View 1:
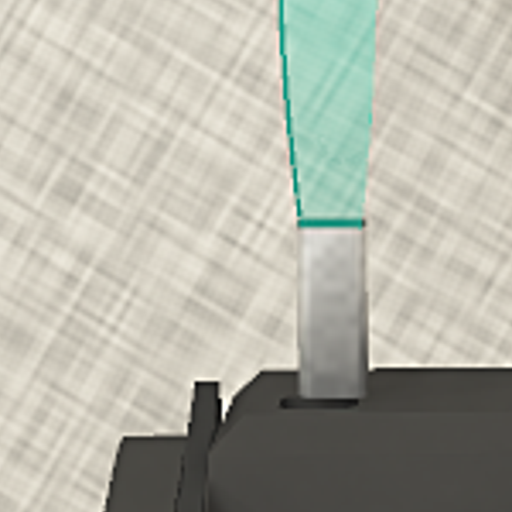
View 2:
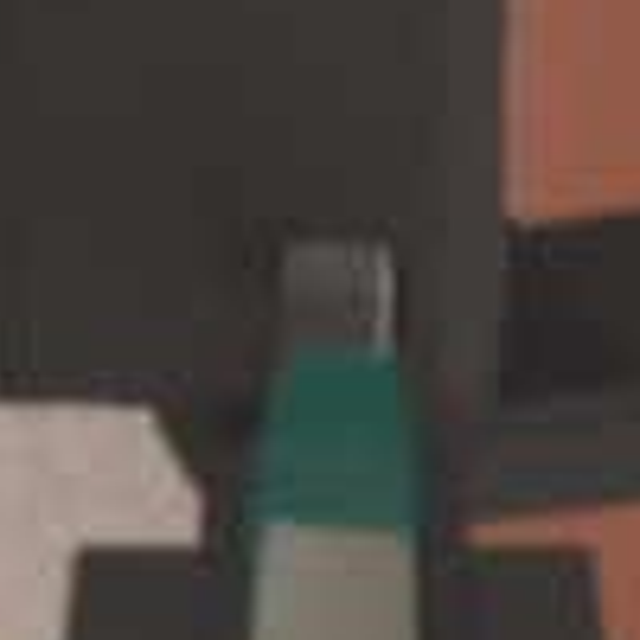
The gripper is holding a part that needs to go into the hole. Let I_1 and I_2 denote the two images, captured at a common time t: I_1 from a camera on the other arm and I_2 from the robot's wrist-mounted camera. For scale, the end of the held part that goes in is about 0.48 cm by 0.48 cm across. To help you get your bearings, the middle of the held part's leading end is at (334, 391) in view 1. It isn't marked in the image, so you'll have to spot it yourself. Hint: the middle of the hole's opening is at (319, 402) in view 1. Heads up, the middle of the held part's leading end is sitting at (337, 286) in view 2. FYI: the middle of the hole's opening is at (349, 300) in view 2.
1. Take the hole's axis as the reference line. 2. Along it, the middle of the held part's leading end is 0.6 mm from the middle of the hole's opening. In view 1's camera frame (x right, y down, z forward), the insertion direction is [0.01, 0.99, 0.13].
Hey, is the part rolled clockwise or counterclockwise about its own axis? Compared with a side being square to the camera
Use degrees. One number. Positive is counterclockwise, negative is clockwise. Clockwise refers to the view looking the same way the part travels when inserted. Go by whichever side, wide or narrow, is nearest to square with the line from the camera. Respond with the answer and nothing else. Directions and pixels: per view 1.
-2
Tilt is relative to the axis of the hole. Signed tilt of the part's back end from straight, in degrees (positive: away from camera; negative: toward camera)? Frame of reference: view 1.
-4°
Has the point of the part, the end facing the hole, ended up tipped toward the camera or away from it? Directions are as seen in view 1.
Away from it
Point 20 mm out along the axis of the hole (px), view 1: (315, 112)
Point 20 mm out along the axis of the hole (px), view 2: (320, 495)
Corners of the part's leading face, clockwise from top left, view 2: (286, 239), (388, 239), (388, 331), (286, 332)
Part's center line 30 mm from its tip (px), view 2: (335, 592)
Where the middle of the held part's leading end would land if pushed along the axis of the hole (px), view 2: (338, 280)
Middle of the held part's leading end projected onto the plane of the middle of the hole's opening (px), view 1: (334, 401)
